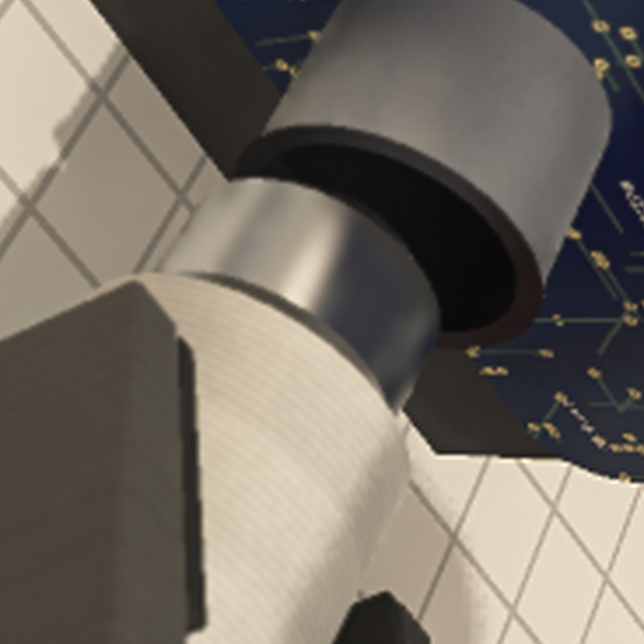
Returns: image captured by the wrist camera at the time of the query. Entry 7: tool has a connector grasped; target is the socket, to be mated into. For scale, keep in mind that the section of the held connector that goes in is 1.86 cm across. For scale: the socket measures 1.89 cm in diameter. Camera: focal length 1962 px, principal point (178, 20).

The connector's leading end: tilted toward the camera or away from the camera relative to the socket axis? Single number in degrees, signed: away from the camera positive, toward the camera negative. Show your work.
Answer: If it were straight, the connector would be seen about 58° from end-on
It's seen about 55° from end-on
Its tail end leans 58 - 55 = 3° toward the camera, so its leading end points away from the camera
Answer: 3
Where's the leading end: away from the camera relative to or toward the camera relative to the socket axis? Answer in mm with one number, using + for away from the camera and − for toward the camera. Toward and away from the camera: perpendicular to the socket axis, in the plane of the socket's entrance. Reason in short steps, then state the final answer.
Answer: Leading end at (329, 249), socket at (383, 240)
Gap along the axis ≈ 0.6 mm
Pushed straight in, it lands at (332, 243)
Its miss has a component of 26.4 px away from the camera
Scale that way ≈ 7.84 px/mm
Offset = 26.4 / 7.84 = 3.4 mm
Answer: 3.4
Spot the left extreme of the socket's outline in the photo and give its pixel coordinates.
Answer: (260, 174)
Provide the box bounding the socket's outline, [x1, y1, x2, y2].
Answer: [257, 143, 516, 331]
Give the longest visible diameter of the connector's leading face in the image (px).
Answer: 189 px
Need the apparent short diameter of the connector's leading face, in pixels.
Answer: 107 px
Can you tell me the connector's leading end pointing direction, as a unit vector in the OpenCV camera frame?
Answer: [0.46, -0.64, 0.62]
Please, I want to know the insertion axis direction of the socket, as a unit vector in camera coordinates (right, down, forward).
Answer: [0.45, -0.68, 0.57]
